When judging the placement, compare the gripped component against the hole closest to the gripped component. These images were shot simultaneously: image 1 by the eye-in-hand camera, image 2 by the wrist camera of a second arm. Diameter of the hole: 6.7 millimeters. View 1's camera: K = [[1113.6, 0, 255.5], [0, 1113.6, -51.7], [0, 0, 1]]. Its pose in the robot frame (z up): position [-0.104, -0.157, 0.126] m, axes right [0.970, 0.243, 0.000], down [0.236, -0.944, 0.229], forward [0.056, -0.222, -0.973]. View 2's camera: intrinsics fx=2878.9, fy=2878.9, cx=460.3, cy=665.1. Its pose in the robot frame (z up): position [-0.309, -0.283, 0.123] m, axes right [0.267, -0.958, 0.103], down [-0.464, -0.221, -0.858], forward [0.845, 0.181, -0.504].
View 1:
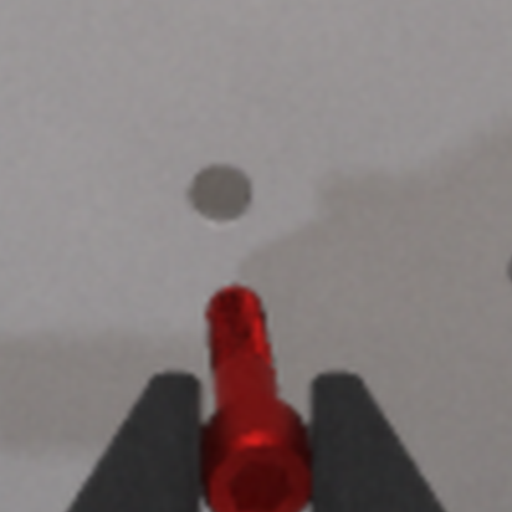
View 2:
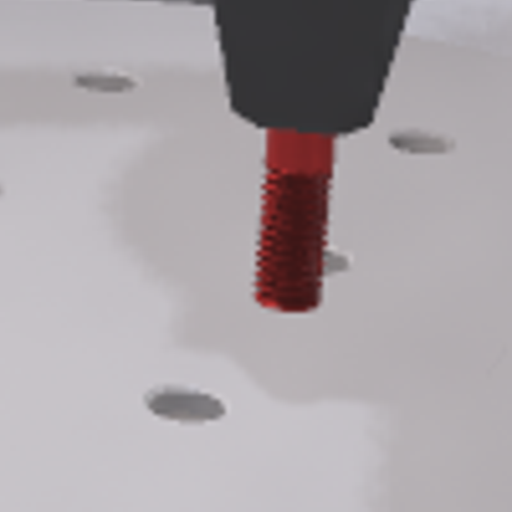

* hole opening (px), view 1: (220, 196)
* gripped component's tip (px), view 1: (234, 309)
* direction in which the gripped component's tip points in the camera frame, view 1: [-0.10, -0.23, 0.97]
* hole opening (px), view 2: (187, 402)
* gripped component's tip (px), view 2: (286, 302)
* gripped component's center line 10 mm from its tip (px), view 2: (297, 188)
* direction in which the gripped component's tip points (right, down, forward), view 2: [-0.11, 0.90, 0.42]
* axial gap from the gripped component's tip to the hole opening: 10 mm
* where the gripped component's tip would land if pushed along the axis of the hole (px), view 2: (278, 403)
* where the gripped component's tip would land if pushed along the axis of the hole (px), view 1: (235, 262)
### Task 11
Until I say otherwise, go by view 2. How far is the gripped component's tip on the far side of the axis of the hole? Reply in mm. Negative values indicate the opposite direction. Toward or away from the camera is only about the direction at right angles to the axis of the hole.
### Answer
1
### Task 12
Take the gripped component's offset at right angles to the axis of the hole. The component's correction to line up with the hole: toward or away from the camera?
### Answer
Toward
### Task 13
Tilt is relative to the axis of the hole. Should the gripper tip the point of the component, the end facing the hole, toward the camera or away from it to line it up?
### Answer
Away from it
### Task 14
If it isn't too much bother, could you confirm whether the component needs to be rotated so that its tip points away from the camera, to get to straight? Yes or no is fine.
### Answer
Yes
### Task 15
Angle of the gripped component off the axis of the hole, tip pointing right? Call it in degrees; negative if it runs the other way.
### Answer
-0.8
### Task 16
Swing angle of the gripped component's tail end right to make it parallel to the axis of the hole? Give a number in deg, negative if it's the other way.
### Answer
-0.8
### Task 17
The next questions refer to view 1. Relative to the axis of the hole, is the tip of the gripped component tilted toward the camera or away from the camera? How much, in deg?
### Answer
toward, 0.1°
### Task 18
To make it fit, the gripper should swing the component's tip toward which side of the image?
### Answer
Right
